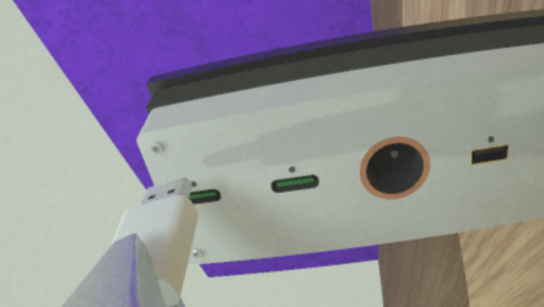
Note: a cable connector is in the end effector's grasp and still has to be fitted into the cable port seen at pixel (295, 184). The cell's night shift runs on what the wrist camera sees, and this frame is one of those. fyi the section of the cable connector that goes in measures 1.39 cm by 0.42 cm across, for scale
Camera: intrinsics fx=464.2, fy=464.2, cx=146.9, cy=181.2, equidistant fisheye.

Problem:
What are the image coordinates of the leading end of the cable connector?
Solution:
(168, 187)
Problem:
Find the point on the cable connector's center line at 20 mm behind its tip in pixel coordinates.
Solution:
(153, 237)
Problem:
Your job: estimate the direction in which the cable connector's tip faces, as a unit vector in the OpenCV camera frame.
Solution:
[0.23, -0.61, 0.76]
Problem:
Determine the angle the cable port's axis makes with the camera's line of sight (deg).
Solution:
36°
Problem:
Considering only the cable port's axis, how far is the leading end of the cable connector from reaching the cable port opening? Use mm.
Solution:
10.2 mm
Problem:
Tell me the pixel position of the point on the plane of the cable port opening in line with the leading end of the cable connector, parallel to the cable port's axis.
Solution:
(175, 167)
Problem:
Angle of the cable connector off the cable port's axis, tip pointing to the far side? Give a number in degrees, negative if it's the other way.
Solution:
-2
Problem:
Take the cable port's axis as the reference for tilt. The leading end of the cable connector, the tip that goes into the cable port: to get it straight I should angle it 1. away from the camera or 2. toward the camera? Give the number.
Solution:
1
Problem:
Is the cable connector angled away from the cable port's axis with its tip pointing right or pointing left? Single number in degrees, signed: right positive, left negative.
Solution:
-1
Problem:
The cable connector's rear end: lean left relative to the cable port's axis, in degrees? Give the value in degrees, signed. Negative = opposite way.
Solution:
-1
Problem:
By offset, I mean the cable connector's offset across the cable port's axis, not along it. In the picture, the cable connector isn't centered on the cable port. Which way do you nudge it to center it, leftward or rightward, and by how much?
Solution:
Rightward, 35.7 mm
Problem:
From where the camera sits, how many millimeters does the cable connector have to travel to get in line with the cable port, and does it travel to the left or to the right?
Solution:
35.7 mm, to the right
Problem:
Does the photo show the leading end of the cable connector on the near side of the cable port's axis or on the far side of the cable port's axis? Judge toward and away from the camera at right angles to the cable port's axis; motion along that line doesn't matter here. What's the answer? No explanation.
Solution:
Far side
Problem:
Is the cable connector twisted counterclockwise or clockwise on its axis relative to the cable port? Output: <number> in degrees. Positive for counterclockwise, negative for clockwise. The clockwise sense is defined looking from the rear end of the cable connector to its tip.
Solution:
9
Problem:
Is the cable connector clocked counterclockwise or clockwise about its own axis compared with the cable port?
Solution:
Counterclockwise
